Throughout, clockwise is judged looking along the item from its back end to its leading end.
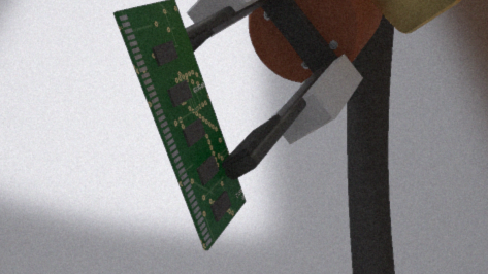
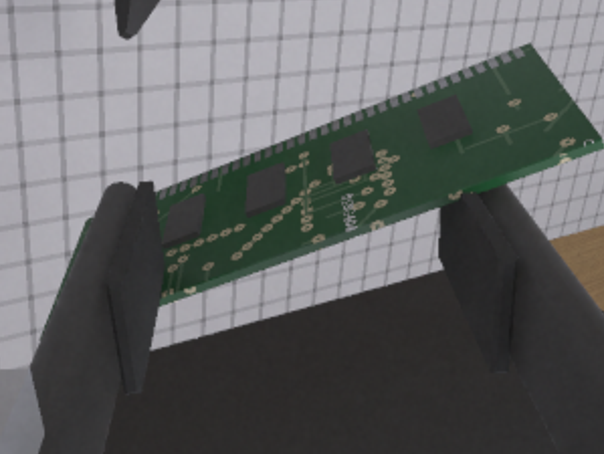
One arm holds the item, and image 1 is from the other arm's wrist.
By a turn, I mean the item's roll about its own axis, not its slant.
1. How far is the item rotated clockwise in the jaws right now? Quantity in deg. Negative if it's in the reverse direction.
-20.6
